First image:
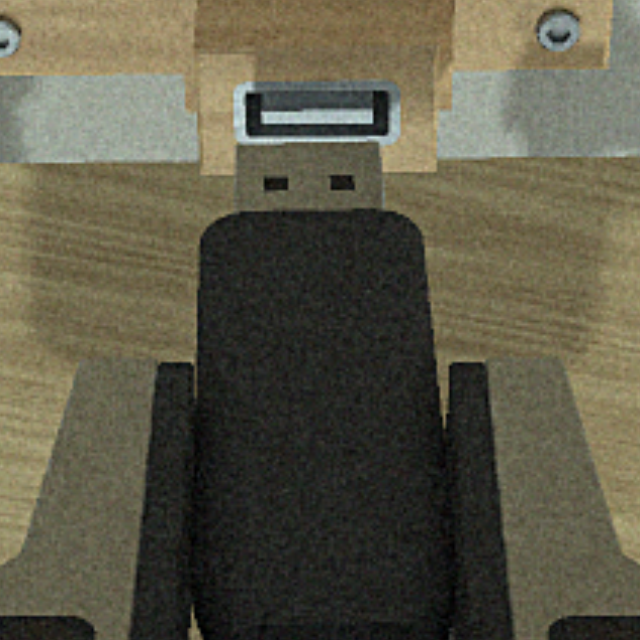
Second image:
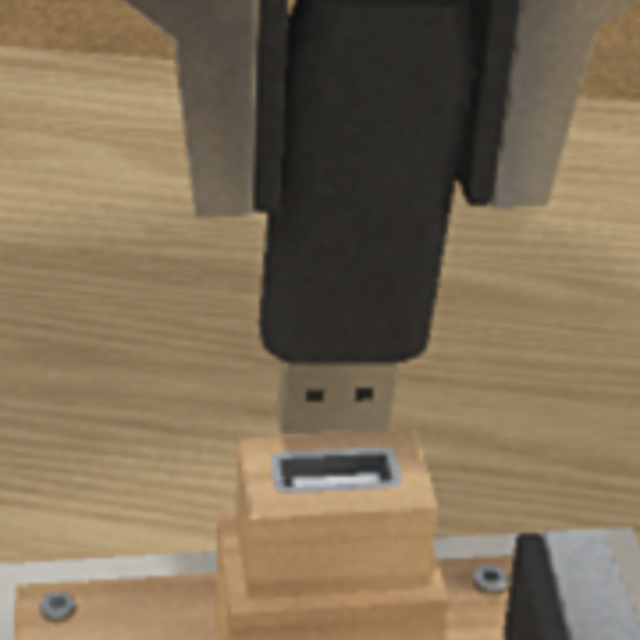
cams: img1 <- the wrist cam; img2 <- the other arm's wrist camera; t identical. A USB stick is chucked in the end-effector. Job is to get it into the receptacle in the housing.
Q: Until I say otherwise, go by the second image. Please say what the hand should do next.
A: Tilt the USB stick's tail end 2 deg left and 2 deg to the far side, pivoting on its tip. Move the USB stick 0.8 mm right. Then guide it straight in.

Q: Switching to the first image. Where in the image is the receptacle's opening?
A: [317, 113]

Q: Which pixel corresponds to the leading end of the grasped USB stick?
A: [307, 161]

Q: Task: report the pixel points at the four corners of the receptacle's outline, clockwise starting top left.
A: [244, 91], [389, 89], [389, 136], [246, 137]

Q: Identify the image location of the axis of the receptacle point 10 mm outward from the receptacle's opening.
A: [317, 182]

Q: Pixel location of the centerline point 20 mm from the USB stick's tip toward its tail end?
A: [314, 324]

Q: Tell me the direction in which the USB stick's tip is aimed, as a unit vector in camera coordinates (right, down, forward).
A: [-0.03, -0.60, 0.80]

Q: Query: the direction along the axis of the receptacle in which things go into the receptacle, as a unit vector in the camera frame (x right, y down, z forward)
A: [0.00, -0.57, 0.82]

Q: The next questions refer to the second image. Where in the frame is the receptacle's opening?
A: [335, 470]

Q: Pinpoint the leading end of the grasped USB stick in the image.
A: [332, 420]

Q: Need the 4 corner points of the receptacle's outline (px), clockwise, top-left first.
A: [278, 458], [386, 452], [393, 481], [283, 487]

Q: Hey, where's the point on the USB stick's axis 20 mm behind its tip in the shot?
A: [350, 274]

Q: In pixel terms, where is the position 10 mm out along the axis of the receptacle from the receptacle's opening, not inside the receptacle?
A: [340, 401]

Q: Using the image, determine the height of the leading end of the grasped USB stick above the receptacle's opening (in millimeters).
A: 7.3

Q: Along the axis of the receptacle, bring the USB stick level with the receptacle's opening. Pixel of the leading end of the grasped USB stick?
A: [328, 469]

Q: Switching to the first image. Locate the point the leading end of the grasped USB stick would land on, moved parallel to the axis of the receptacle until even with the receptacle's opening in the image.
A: [307, 112]

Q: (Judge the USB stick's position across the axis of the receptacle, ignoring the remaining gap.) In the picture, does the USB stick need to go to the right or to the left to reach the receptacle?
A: It needs to go to the right.
